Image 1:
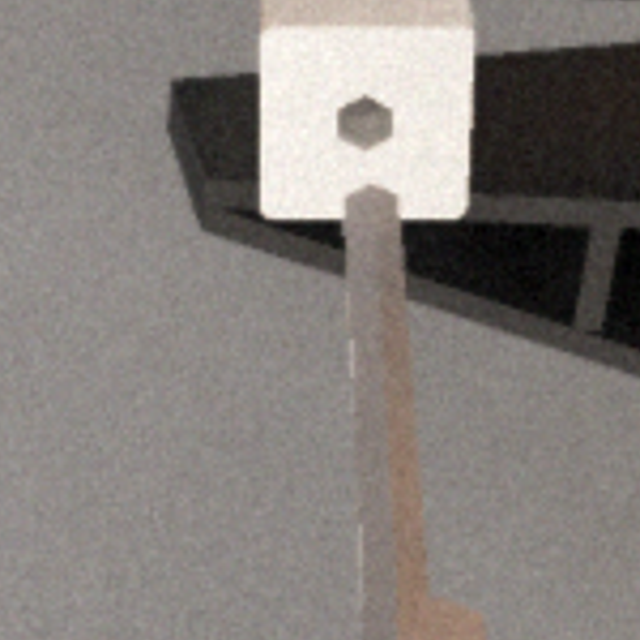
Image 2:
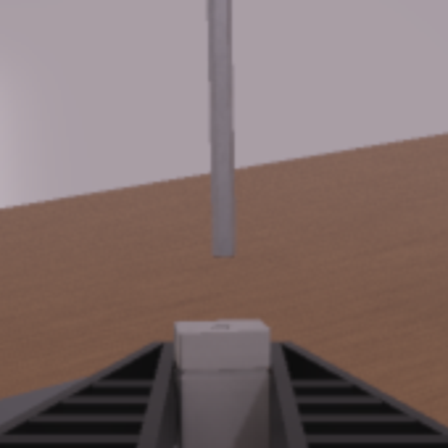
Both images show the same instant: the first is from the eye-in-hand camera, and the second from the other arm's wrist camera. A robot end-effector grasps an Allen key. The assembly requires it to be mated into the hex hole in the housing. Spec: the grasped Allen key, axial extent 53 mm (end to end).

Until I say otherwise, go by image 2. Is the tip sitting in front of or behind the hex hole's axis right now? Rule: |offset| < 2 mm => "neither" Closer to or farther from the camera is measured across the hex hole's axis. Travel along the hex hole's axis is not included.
neither
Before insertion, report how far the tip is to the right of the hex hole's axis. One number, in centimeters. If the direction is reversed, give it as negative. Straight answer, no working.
0.07
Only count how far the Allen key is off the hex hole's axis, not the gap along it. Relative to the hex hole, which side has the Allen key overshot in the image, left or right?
Right
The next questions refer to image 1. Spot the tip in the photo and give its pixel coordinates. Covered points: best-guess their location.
[370, 206]
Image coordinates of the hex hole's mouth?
[365, 125]
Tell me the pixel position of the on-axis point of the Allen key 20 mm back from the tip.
[386, 458]
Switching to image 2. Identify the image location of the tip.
[224, 256]
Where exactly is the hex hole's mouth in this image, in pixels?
[220, 326]
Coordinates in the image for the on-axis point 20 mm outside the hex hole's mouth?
[217, 170]
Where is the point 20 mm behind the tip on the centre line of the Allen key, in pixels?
[221, 99]
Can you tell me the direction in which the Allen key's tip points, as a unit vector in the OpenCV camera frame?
[0.02, 1.00, 0.07]
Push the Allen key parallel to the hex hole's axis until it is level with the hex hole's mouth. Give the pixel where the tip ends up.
[225, 325]
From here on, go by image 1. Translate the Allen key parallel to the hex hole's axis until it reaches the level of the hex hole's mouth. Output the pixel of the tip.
[365, 113]
